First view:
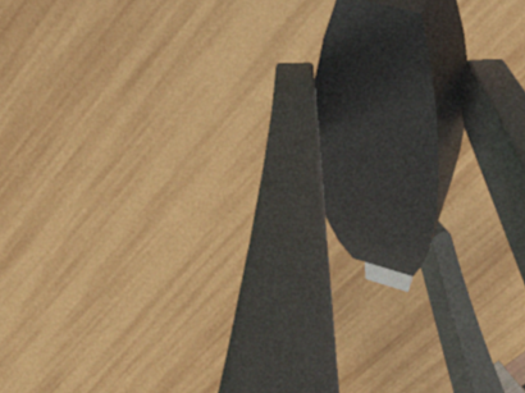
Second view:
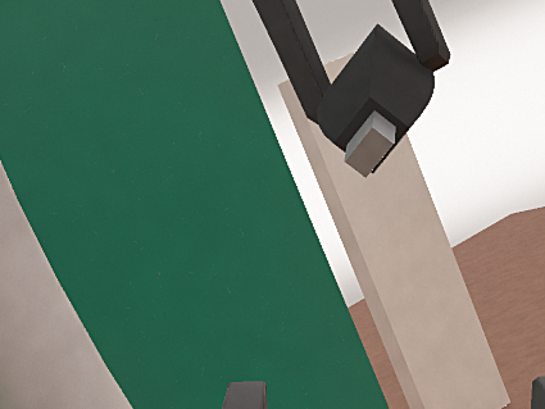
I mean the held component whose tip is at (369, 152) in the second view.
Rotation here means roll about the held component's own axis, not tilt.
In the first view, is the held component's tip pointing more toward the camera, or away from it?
Away

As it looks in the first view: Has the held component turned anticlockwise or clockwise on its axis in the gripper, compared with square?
Clockwise
